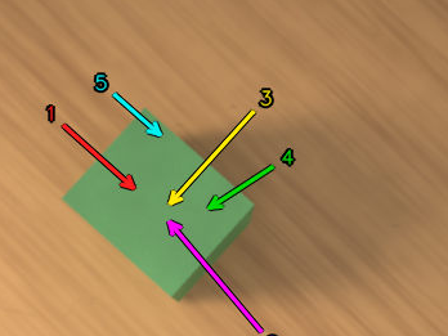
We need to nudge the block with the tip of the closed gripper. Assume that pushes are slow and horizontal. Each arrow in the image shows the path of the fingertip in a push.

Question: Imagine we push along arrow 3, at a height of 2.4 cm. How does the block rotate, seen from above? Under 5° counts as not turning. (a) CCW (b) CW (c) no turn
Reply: c
